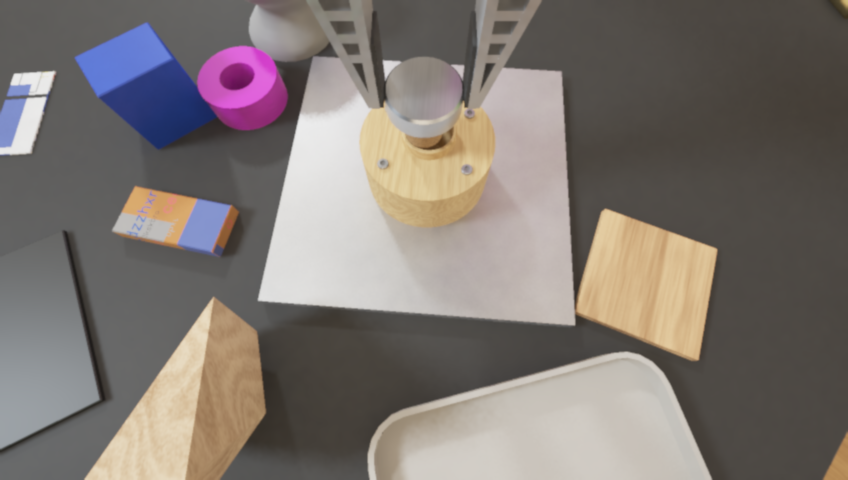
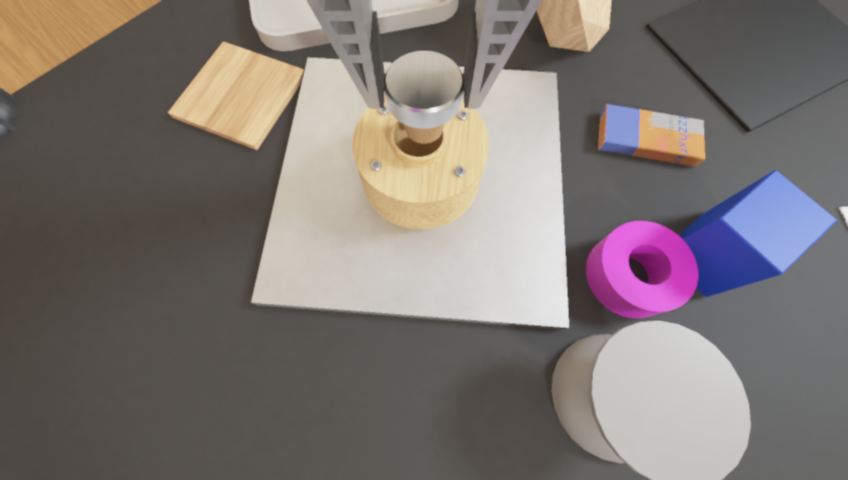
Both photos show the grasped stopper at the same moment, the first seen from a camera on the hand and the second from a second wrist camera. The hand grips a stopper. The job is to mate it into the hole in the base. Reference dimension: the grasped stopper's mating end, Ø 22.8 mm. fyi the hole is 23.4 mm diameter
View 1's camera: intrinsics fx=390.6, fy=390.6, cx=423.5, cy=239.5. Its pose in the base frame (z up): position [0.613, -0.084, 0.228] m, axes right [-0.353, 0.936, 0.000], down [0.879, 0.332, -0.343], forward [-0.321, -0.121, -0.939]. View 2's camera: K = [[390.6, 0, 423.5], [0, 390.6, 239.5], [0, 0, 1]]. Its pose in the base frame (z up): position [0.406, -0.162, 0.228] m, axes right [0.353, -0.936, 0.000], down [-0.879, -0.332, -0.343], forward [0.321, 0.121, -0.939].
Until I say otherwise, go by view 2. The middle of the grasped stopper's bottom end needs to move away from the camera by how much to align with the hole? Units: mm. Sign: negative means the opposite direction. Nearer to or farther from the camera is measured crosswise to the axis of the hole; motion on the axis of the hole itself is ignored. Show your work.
View 2: leading end at (424, 128), hole at (418, 135)
View 1: leading end at (423, 131), hole at (429, 129)
Let g be the gap along the axis, d the offset away from view 2's camera, and s the offset to the right in view 2
s ≈ 2.5 mm
In view 2 it looks 3.2 mm out along the axis: 0.57 g + 0.82 d - 0.01 s = 3.2
In view 1 it looks -1.1 mm out along the axis: 0.59 g - 0.81 d - 0.03 s = -1.1
Solving: g = 1.9 mm, d = 2.6 mm
Answer: -2.6
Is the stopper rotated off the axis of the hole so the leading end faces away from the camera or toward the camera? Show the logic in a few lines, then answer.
If it were straight, the stopper would be seen about 36° from end-on
It's seen about 38° from end-on
Its rear end leans 38 - 36 = 2° away from the camera, so its leading end points toward the camera
Answer: Toward
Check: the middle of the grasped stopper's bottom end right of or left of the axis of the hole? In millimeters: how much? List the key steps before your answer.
Leading end at (424, 128), hole at (418, 135)
Gap along the axis ≈ 1.9 mm
Pushed straight in, it lands at (424, 130)
Its miss has a component of 5.4 px right
Scale that way ≈ 2.13 px/mm
Offset = 5.4 / 2.13 = 2.5 mm
Answer: Right, 2.5 mm
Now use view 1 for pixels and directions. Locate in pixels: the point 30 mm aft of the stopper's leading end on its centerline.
(424, 87)
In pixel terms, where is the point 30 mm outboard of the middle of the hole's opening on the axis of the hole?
(430, 83)
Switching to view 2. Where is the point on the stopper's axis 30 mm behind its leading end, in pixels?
(423, 78)
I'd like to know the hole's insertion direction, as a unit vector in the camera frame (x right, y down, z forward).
[0.00, 0.34, 0.94]
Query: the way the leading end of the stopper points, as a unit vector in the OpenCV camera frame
[0.00, 0.38, 0.92]
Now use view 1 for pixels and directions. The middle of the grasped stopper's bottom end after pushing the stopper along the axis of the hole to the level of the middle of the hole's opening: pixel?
(423, 133)
